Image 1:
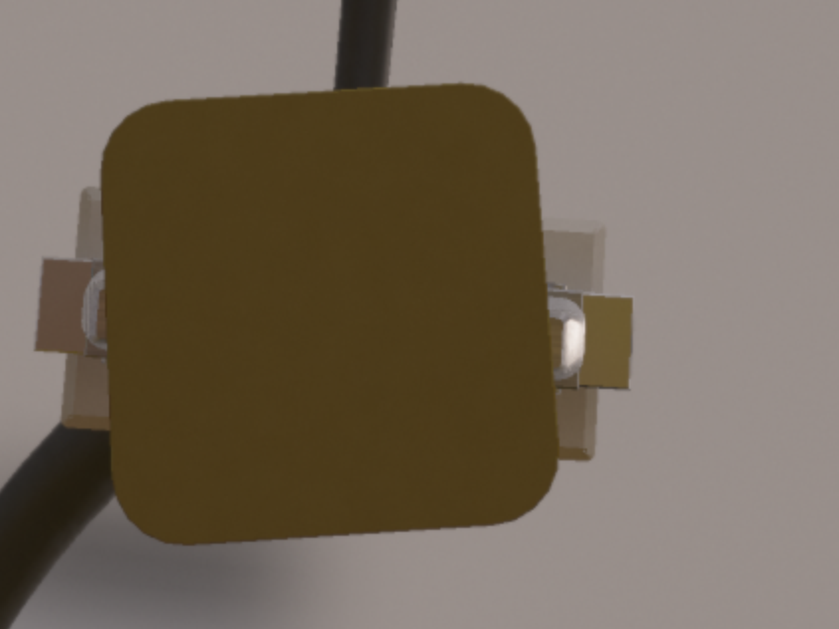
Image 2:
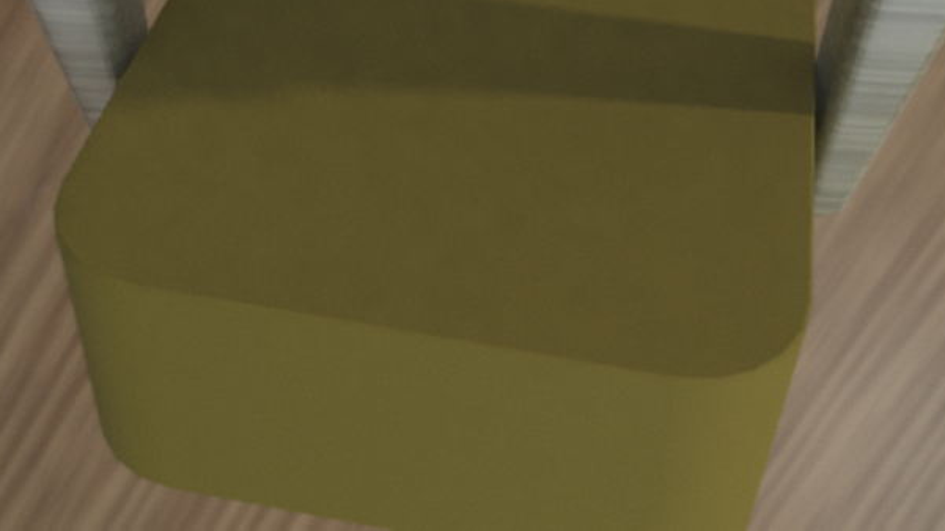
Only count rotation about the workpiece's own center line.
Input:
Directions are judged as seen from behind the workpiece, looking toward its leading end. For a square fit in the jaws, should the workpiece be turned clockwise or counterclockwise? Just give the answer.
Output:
counterclockwise

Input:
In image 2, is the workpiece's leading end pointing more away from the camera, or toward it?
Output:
away

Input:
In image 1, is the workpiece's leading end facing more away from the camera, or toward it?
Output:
toward
